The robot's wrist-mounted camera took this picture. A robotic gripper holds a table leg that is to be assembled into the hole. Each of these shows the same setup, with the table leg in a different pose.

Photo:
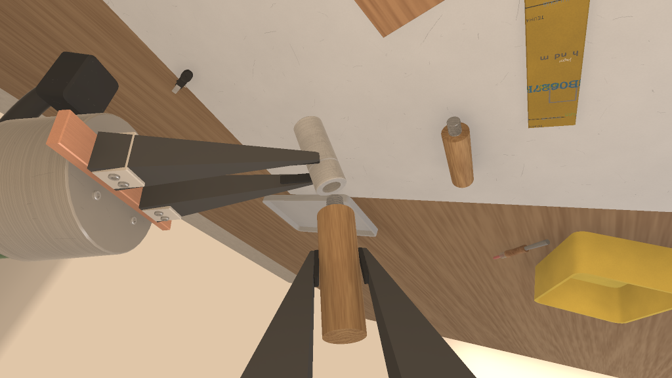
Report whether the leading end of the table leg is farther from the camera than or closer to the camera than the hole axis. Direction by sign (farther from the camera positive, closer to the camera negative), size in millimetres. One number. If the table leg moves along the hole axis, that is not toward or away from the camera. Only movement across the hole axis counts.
4

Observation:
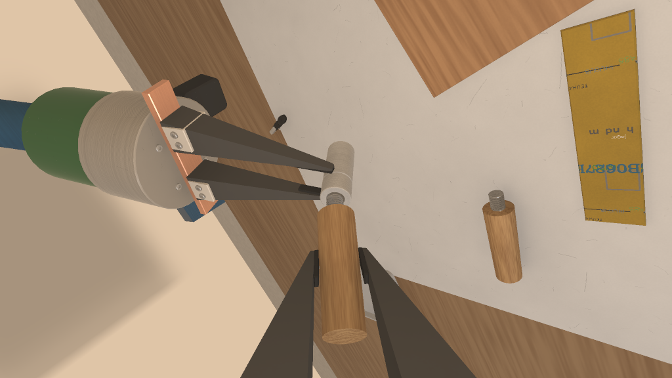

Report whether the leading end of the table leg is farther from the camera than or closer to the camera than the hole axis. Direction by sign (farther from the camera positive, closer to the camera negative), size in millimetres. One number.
-4

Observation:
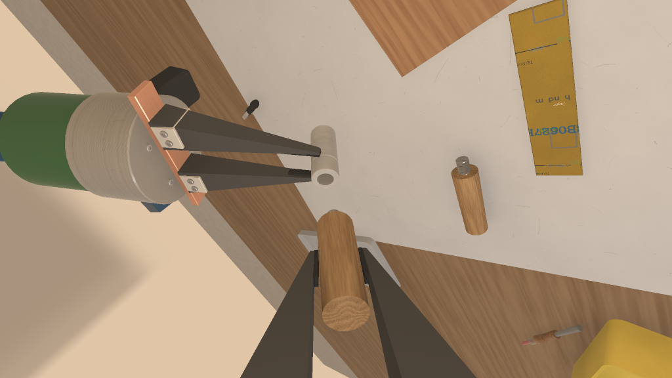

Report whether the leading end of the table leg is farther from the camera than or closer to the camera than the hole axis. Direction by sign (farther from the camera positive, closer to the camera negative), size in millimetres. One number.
1
